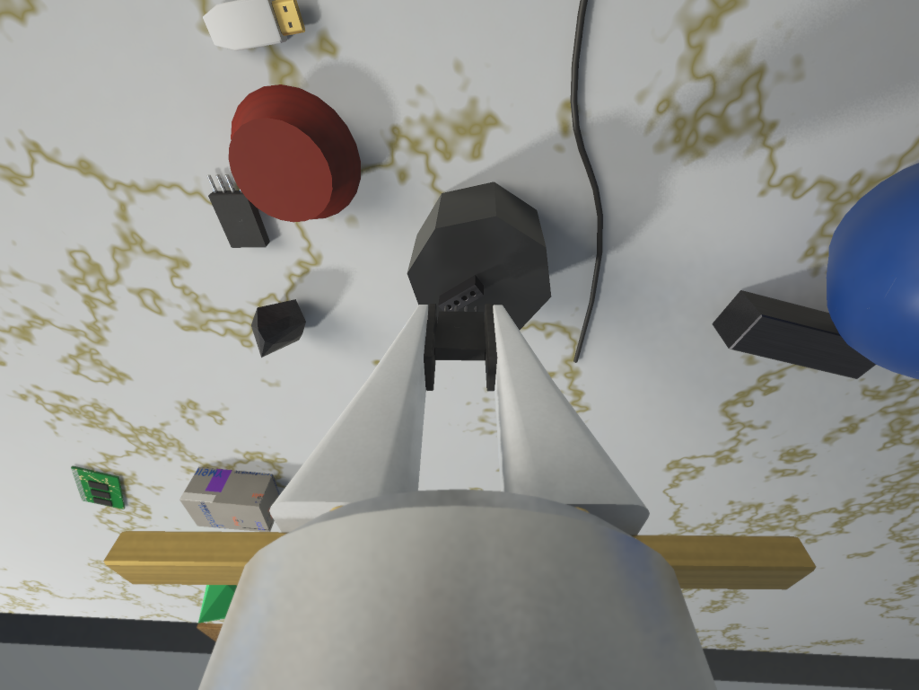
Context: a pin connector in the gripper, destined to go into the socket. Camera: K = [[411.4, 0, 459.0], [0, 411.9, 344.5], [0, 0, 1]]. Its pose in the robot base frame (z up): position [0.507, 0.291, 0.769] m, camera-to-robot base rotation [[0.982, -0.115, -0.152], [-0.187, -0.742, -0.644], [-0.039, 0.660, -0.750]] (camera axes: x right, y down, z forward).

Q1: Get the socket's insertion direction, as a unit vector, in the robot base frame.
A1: [0.00, 0.00, -1.00]
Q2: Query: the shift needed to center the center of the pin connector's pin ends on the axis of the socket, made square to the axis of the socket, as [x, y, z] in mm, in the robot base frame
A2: [-0.3, 0.8, 0.0]
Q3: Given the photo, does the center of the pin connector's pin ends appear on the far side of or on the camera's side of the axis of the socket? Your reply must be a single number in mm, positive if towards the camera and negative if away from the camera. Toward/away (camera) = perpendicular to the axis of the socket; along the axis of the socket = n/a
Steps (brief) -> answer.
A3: Leading end at (461, 307), socket at (460, 300)
Gap along the axis ≈ 3.2 mm
Pushed straight in, it lands at (461, 302)
Its miss has a component of 1.6 px away from the camera
Scale that way ≈ 2.3 px/mm
Offset = 1.6 / 2.3 = 0.7 mm
Answer: -0.7
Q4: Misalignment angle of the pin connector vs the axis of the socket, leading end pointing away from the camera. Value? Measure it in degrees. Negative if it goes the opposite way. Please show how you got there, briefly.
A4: Leading end at (461, 307)
20 mm back along its center line: (460, 338)
If it were straight, that would be at (459, 345)
The difference has a component of 6.8 px towards the camera
At about 2.42 px/mm, that's 6.8 / 2.42 = 2.8 mm
Its rear end leans asin(2.8 / 20) = 8° that way, so its leading end points away from the camera
Answer: 8
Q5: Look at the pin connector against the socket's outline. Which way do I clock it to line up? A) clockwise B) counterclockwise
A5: B
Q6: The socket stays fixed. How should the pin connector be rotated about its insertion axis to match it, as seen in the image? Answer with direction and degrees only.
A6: counterclockwise 36 degrees
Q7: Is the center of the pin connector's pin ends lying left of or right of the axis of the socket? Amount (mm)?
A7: 0.4 mm right
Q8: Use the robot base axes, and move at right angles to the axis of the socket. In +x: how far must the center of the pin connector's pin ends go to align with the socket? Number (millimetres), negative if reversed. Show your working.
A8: Move right ≈ -0.4 mm, along [0.97, -0.23, 0.00]
Move away from the camera ≈ -0.7 mm, along [-0.23, -0.97, 0.00]
x: -0.4 × 0.97 + -0.7 × -0.23 = -0.2 mm
Answer: -0.2
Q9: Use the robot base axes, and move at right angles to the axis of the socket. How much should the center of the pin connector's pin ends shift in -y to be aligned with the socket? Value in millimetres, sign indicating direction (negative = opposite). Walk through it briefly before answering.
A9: Move right ≈ -0.4 mm, along [0.97, -0.23, 0.00]
Move away from the camera ≈ -0.7 mm, along [-0.23, -0.97, 0.00]
y: -0.4 × -0.23 + -0.7 × -0.97 = 0.8 mm
Answer: -0.8
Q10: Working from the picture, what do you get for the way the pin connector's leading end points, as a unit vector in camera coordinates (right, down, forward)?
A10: [0.02, -0.55, 0.84]
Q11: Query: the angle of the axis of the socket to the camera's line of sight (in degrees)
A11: 35
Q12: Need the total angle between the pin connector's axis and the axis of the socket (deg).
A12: 8
